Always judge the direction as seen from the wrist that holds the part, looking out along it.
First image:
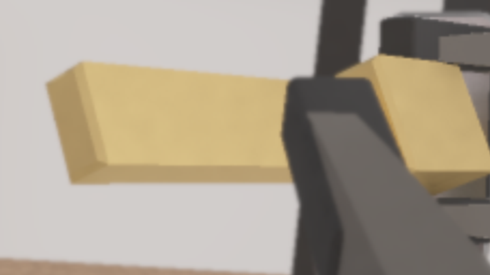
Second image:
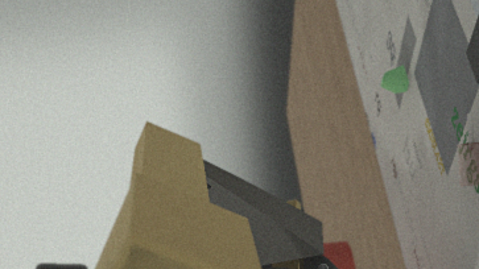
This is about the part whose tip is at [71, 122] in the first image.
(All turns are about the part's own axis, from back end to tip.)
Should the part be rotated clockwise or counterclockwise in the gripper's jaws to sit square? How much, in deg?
22° counterclockwise
